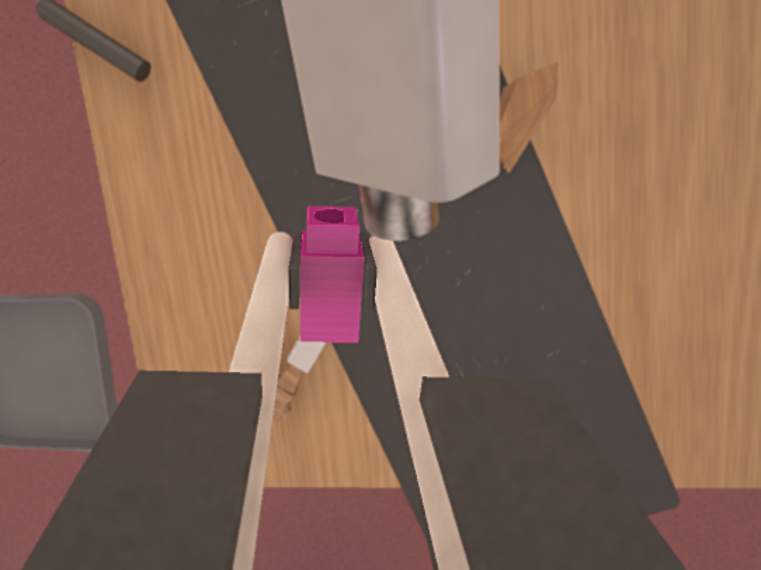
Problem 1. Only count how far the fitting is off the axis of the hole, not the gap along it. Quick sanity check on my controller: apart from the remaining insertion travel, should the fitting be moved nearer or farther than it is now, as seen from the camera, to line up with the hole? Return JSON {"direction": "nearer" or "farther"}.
{"direction": "farther"}
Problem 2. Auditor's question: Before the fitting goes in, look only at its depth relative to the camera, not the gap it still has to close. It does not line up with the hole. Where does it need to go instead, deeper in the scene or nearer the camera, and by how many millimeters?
Deeper in the scene, 50.6 mm
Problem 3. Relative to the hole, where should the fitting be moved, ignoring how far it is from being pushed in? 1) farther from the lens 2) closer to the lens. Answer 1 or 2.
1
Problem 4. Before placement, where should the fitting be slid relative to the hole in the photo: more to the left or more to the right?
It should be slid more to the left.
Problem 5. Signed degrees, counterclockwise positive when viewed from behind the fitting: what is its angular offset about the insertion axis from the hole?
+36.1
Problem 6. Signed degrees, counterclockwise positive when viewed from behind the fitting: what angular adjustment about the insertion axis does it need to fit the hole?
-36.1
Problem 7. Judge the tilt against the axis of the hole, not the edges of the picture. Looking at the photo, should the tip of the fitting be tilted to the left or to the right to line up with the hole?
To the left.
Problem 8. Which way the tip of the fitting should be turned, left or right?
It should be turned to the left.
